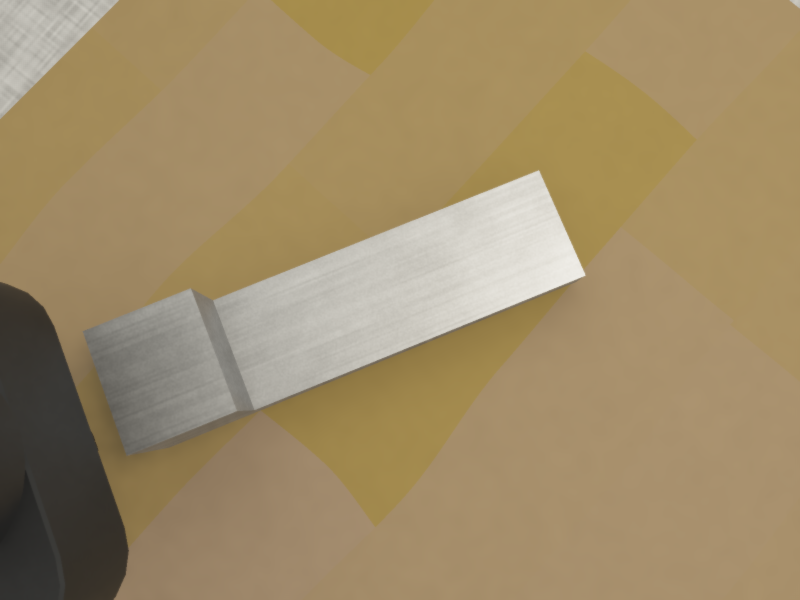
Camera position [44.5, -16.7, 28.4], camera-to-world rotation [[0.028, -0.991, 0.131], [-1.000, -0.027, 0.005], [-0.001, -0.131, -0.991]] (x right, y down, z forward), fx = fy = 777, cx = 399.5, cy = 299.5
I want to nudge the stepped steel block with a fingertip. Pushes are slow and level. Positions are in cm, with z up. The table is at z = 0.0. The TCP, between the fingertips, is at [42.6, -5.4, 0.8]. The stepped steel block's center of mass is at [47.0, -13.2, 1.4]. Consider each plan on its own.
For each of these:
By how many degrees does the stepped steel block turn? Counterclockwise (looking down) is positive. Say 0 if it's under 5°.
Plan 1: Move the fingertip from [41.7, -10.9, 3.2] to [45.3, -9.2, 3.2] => -18
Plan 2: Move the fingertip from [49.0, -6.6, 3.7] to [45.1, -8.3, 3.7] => 15
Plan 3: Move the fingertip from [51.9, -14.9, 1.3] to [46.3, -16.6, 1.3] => -33
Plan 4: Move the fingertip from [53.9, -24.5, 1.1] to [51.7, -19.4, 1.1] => 0
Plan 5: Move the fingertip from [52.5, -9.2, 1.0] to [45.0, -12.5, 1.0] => 35
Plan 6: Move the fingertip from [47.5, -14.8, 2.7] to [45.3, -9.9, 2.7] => 0
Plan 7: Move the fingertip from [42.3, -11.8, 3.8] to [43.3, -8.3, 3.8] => -8
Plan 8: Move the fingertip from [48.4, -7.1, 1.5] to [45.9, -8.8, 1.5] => 17
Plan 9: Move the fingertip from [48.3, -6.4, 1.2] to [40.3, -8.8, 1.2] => 45
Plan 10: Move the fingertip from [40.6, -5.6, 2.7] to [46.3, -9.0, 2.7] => -8
